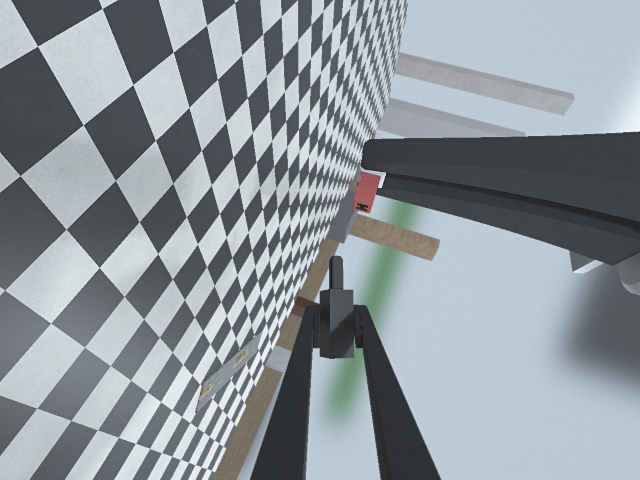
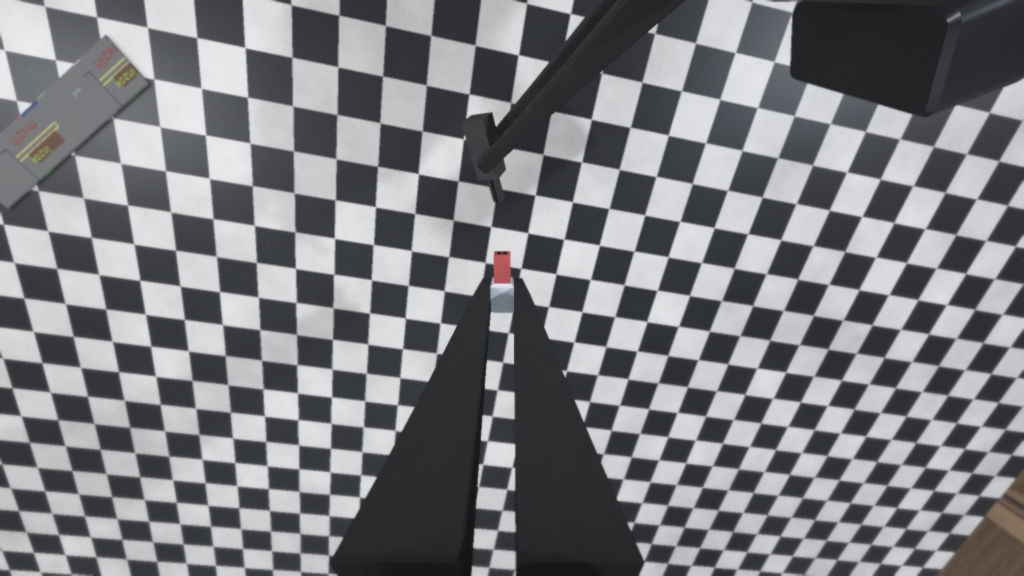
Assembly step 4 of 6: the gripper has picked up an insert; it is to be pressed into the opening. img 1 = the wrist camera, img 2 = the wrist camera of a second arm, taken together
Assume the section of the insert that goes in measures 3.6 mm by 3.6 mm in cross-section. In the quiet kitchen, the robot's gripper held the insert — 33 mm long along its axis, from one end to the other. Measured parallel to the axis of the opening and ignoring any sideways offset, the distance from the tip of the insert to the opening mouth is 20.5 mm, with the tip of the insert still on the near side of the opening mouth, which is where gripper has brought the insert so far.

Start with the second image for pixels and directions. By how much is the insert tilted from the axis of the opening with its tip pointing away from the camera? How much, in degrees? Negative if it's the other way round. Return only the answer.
16
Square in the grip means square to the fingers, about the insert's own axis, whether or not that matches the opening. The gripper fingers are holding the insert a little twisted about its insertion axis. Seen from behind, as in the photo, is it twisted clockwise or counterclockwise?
Clockwise
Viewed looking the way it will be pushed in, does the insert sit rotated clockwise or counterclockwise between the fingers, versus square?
clockwise
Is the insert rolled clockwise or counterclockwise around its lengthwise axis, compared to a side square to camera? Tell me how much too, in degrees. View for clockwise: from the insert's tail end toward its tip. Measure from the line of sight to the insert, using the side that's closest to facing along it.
Unclear from this view: probably between 51 degrees clockwise and 1 degree counterclockwise. A closer look or another angle would help.
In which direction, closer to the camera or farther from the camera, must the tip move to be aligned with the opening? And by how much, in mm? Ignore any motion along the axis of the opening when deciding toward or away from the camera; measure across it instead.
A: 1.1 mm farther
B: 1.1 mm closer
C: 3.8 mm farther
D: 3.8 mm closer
D
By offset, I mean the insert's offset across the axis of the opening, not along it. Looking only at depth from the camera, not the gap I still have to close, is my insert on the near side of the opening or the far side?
It's on the far side.
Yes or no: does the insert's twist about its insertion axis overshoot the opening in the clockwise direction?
Yes
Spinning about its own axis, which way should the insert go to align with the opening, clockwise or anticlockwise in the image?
It should go anticlockwise.
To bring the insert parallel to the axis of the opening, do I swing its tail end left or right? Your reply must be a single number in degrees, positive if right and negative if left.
13
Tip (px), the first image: (336, 256)
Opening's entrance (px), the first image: (362, 207)
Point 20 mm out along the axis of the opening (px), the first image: (347, 256)
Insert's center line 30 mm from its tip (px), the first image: (336, 348)
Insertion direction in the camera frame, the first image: [0.28, -0.87, 0.41]
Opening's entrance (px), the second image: (502, 252)
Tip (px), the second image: (499, 201)
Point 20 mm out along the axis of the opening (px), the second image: (501, 204)
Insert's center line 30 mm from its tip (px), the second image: (478, 125)
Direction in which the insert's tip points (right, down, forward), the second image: [0.22, 0.74, 0.63]
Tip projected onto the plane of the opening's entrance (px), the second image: (500, 250)
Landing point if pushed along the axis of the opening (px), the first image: (351, 205)
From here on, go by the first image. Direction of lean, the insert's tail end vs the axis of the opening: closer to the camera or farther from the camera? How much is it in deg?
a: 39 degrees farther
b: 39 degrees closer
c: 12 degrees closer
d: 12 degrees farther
d
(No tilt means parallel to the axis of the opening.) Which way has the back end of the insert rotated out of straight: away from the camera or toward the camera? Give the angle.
Away from the camera, 12°
